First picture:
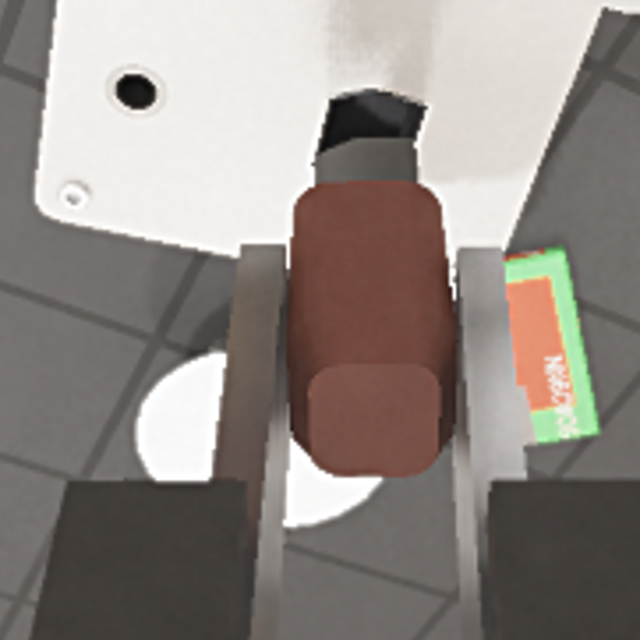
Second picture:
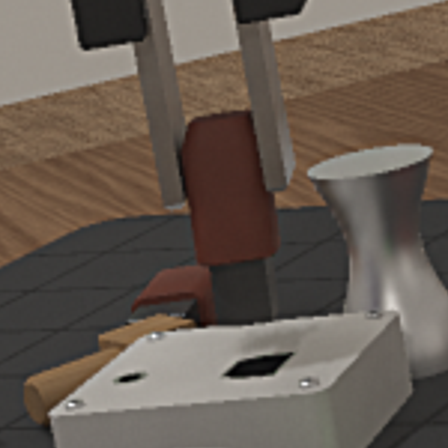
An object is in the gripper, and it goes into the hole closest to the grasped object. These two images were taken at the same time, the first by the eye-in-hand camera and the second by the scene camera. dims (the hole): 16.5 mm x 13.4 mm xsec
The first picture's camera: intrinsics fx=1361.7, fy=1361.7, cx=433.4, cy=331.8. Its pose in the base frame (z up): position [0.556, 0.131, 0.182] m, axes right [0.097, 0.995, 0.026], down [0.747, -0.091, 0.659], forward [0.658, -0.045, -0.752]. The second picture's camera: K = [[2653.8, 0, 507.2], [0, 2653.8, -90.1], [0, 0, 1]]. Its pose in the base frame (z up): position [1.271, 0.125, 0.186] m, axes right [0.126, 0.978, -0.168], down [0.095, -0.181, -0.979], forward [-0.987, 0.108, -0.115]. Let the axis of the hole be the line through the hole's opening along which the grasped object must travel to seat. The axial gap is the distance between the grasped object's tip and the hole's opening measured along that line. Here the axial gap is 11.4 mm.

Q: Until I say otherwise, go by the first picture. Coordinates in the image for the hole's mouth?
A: [366, 143]

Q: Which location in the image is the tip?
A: [365, 191]

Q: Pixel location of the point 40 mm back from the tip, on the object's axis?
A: [372, 376]

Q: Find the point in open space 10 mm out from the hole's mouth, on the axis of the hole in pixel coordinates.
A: [365, 184]

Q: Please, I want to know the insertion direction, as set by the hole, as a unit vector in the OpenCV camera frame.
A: [-0.03, -0.66, 0.75]

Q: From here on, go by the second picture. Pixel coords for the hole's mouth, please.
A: [257, 366]

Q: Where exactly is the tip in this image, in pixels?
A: [248, 319]

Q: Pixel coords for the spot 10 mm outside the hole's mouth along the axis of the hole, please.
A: [249, 325]

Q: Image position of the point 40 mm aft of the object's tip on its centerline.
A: [224, 150]

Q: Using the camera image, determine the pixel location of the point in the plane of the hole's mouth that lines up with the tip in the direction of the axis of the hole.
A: [257, 366]

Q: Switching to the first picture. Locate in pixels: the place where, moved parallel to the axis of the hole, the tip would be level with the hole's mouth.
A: [366, 144]

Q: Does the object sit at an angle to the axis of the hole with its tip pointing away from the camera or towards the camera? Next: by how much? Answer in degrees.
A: away, 5 degrees

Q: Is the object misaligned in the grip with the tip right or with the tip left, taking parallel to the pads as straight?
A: left

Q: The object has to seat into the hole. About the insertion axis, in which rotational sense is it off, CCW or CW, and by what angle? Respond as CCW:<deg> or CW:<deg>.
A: CCW:15

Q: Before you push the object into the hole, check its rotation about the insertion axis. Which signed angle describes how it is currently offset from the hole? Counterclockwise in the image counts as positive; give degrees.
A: +15°

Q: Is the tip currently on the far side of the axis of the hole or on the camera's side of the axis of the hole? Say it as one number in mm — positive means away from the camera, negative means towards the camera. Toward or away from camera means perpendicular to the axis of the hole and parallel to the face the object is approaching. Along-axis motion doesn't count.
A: 0

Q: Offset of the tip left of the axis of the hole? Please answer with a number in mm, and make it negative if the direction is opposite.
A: 0

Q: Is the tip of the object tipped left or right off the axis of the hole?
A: left

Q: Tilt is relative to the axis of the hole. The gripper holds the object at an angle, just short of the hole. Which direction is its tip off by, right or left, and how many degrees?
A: Left, 2 degrees

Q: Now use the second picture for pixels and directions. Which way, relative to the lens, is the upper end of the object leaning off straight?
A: Away from the lens

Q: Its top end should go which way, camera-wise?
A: Toward the camera.
